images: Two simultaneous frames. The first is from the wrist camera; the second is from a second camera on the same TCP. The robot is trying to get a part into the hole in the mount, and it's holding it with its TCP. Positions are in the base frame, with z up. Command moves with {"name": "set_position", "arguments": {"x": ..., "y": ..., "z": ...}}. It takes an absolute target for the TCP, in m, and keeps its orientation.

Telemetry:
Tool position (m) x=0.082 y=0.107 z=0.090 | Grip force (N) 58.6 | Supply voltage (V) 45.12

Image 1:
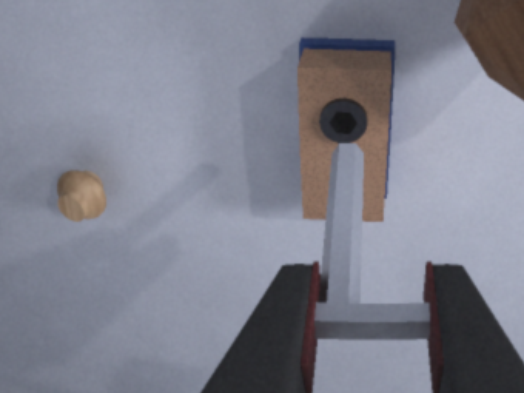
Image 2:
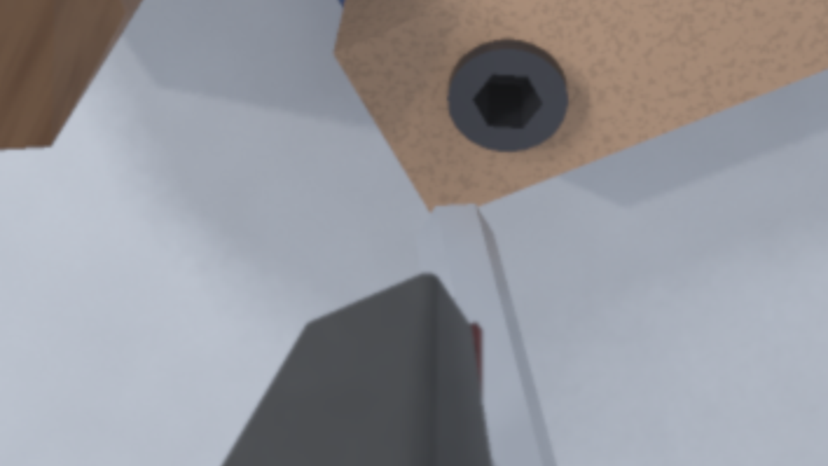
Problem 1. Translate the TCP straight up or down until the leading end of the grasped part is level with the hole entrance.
{"name": "set_position", "arguments": {"x": 0.082, "y": 0.107, "z": 0.064}}
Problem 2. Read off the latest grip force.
58.6 N
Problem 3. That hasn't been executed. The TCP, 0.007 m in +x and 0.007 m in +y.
{"name": "set_position", "arguments": {"x": 0.089, "y": 0.114, "z": 0.090}}
